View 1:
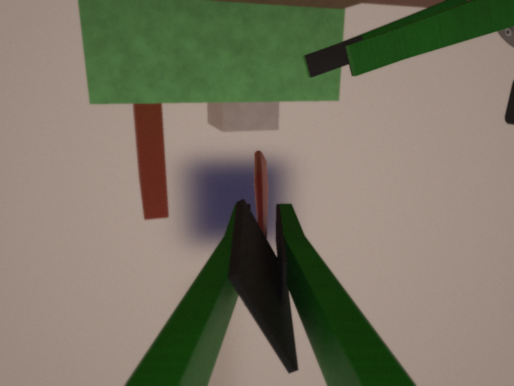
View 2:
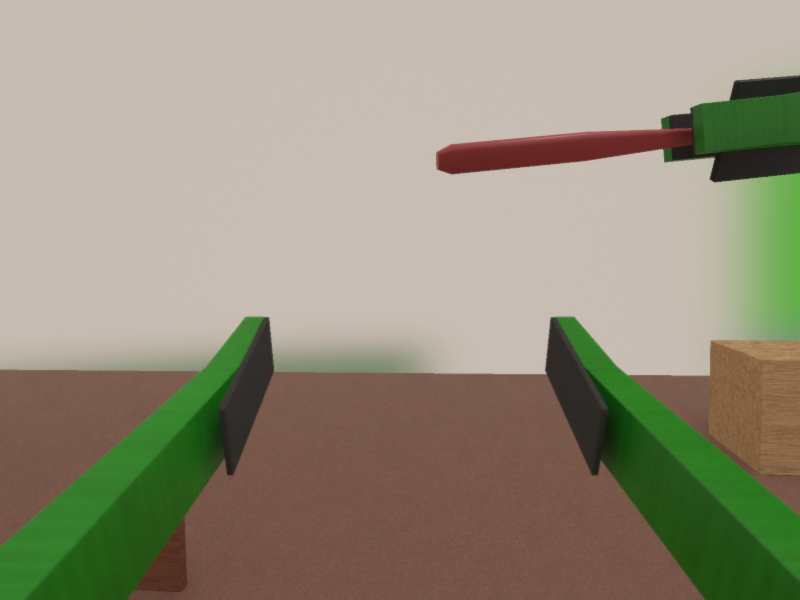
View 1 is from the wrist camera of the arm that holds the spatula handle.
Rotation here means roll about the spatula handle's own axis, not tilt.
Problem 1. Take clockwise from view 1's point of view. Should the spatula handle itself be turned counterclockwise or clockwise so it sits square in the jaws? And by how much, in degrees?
Clockwise, 27°

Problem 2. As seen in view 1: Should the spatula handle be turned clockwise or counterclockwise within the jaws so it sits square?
Clockwise

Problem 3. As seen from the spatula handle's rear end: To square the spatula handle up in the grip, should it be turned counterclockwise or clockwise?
Clockwise

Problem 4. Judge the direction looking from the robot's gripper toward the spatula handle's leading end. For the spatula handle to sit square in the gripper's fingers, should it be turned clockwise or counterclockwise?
Clockwise
